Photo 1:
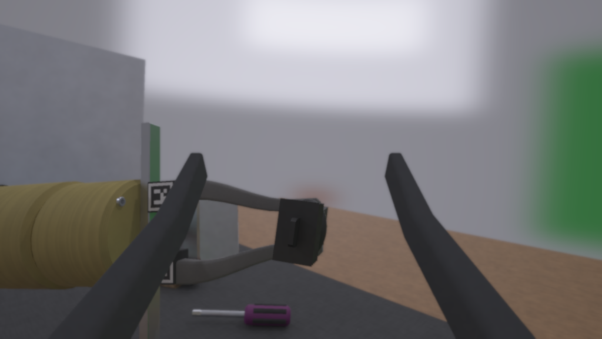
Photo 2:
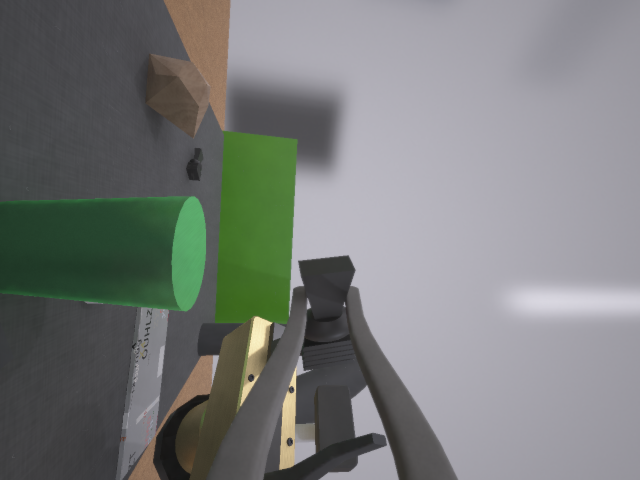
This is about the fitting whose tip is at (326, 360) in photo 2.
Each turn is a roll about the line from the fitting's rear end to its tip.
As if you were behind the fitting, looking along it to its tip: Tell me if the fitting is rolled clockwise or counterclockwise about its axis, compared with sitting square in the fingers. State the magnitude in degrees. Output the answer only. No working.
10° counterclockwise
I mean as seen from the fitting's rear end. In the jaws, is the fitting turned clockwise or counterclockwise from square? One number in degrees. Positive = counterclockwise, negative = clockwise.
10
